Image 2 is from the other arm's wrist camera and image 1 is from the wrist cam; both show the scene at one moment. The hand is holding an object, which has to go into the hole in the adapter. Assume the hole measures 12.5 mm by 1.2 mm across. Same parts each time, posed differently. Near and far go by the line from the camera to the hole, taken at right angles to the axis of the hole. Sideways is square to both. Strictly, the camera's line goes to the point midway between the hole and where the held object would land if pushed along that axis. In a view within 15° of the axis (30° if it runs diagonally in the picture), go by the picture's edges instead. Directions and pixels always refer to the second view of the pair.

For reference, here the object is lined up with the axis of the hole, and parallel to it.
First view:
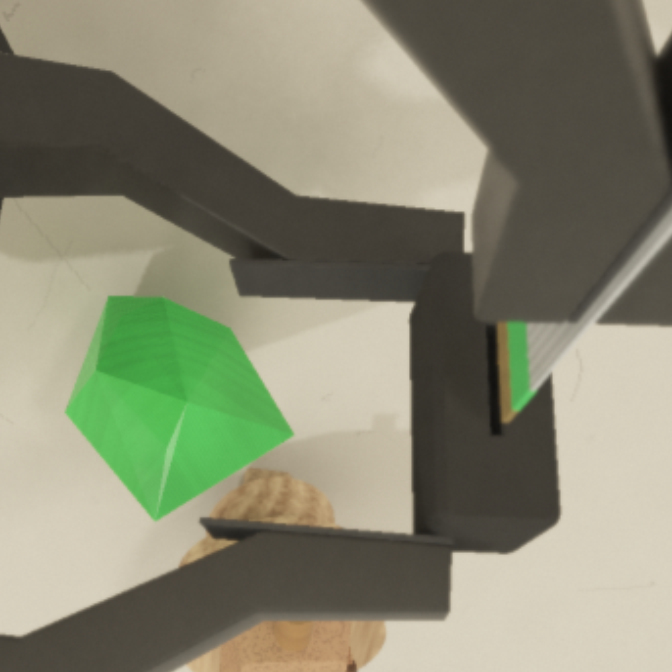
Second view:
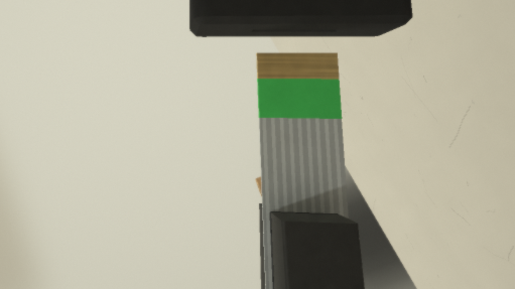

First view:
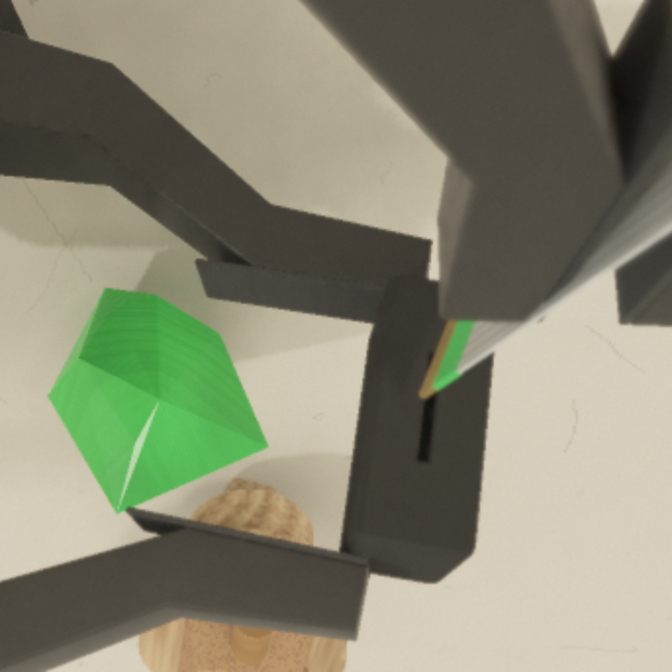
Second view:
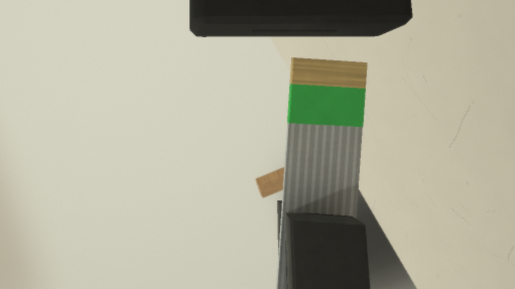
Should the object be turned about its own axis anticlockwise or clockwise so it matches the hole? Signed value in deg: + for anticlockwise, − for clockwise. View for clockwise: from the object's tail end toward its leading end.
+13
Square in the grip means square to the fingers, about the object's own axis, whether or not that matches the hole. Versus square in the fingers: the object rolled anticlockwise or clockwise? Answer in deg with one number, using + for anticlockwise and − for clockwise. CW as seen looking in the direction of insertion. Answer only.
-21
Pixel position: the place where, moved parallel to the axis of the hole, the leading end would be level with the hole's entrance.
(327, 30)

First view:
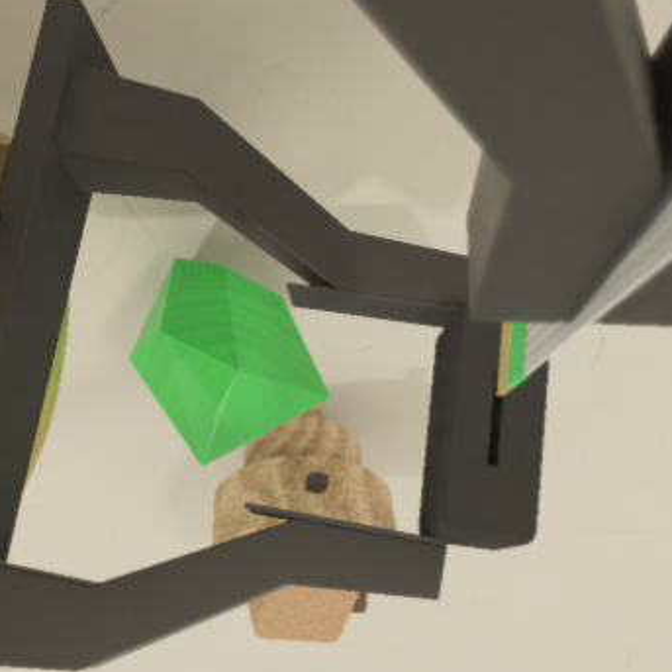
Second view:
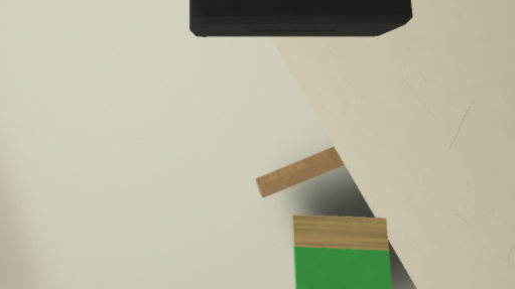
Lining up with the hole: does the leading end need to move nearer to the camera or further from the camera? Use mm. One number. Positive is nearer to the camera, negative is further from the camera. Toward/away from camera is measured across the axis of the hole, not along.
-4.5
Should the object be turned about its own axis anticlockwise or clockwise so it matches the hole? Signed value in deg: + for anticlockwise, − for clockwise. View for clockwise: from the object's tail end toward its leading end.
0
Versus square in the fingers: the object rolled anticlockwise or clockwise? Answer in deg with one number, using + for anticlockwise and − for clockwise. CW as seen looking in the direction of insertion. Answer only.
-5
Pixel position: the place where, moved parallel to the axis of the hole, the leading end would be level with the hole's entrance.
(325, 23)

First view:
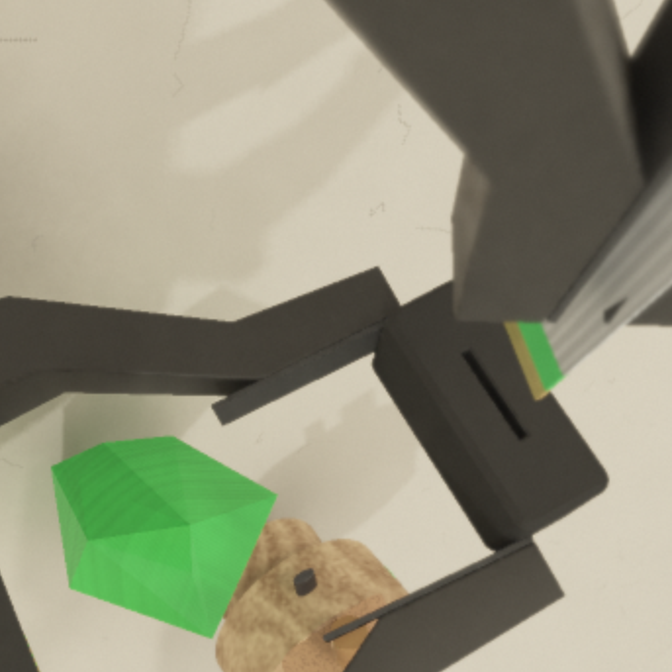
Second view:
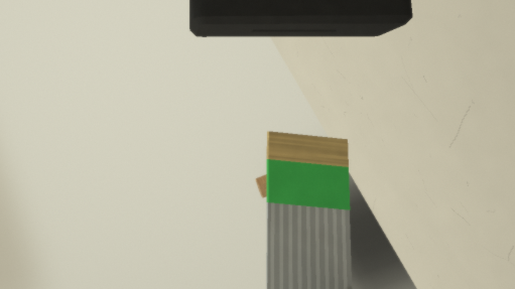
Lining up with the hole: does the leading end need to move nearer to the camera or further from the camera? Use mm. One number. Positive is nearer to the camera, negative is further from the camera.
-1.2
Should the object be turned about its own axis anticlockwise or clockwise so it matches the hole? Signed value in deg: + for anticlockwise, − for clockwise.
+11
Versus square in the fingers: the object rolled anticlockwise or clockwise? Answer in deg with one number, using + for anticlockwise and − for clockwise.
+20
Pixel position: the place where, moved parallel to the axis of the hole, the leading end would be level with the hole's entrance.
(301, 28)
